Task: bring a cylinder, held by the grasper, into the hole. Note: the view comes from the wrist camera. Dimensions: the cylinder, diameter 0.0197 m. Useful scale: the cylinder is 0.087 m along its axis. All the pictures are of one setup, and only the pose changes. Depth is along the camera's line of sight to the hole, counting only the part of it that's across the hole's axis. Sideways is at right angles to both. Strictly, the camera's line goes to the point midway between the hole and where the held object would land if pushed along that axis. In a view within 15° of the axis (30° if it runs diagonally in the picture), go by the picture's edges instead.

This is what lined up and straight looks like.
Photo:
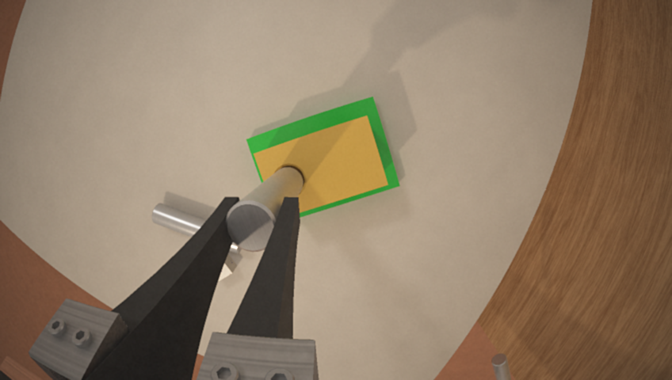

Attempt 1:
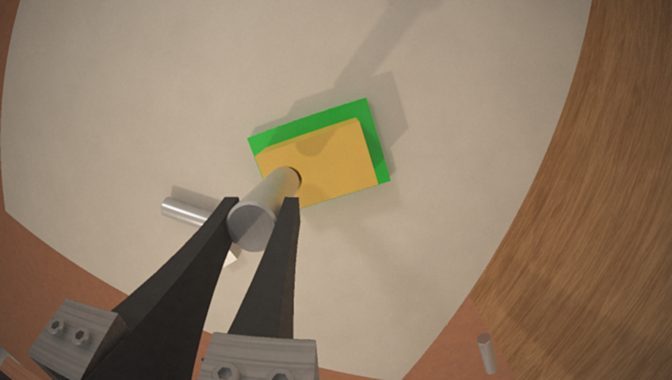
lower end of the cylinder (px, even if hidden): x=283, y=181
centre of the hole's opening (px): x=288, y=180
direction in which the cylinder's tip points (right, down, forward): [-0.04, -0.22, 0.97]

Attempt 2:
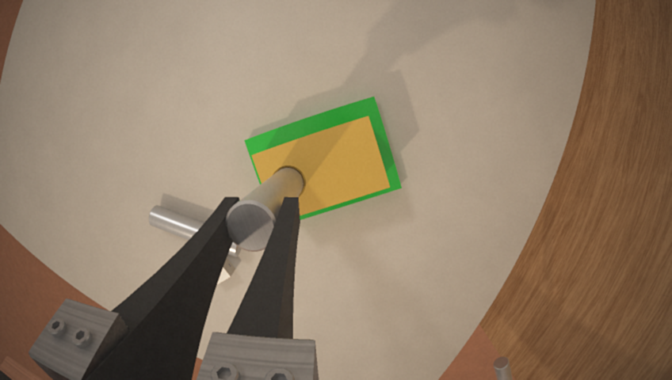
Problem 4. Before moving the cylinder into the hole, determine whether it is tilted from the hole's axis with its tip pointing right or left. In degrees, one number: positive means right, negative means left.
0.1
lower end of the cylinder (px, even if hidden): x=288, y=183
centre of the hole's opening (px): x=288, y=182
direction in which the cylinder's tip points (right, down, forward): [0.00, -0.21, 0.98]

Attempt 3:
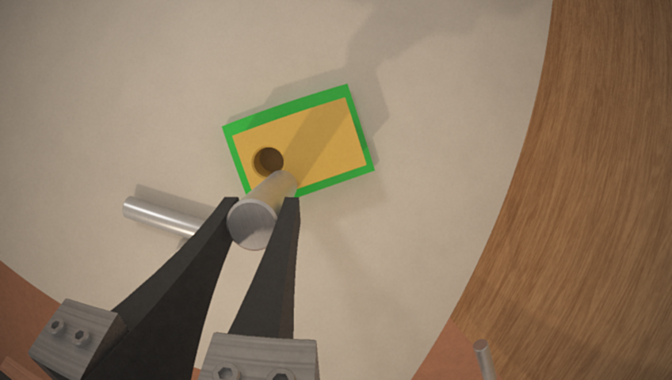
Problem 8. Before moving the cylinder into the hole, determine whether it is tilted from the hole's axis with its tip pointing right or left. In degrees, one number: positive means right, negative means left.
5.1
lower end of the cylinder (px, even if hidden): x=281, y=185
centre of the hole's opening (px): x=268, y=162
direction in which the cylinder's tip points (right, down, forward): [-0.05, -0.18, 0.98]

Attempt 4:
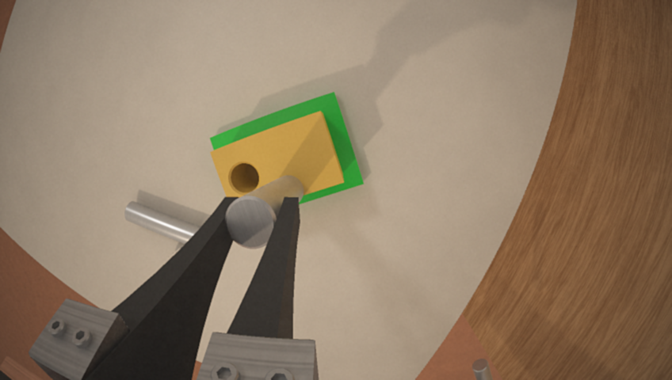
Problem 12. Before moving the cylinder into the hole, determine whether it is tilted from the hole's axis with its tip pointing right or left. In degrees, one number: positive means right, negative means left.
0.3
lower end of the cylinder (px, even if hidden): x=288, y=190
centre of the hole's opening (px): x=244, y=178
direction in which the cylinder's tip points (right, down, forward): [0.01, -0.13, 0.99]

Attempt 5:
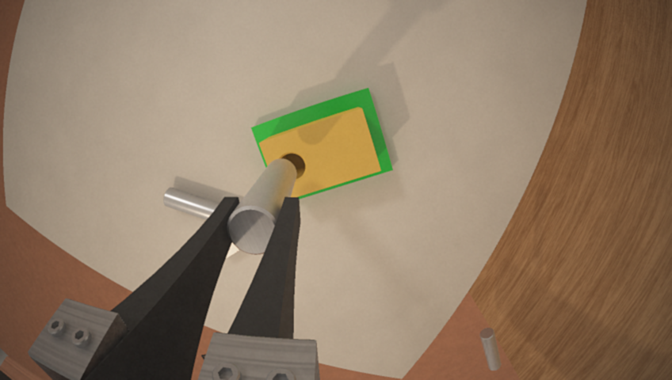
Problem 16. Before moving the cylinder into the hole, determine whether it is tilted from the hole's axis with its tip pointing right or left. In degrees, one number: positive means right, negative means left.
-3.0
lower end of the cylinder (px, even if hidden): x=281, y=173
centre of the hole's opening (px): x=291, y=167
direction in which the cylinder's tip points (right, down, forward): [-0.05, -0.30, 0.95]

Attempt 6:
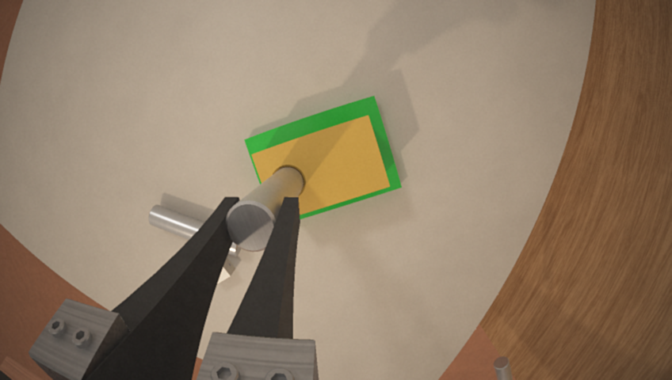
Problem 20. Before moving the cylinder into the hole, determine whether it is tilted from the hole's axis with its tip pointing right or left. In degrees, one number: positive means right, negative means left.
0.1
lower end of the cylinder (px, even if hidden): x=288, y=182
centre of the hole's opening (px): x=288, y=182
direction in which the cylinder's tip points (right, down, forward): [0.00, -0.21, 0.98]

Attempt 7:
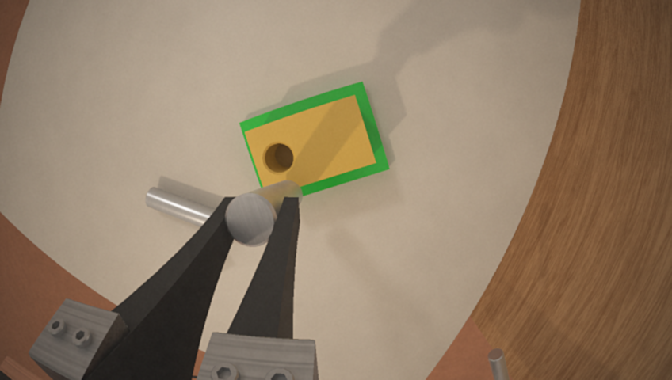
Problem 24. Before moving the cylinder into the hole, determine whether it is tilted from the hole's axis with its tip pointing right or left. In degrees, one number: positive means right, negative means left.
-0.3
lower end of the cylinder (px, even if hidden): x=287, y=195
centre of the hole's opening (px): x=278, y=158
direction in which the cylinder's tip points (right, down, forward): [-0.01, -0.09, 1.00]
